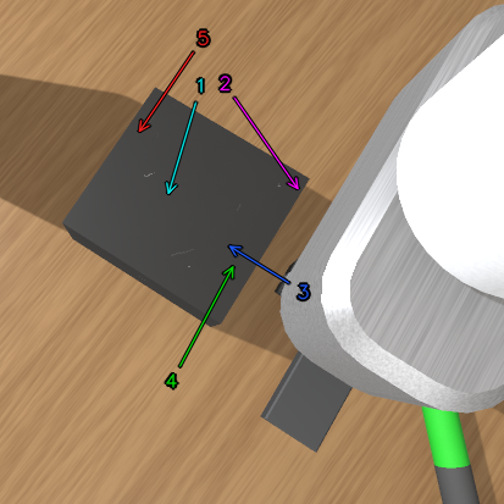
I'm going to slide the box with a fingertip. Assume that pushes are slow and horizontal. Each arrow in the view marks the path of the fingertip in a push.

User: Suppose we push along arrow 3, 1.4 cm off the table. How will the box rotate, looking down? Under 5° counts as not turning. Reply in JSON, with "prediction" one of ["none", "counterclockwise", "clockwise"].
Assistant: {"prediction": "none"}
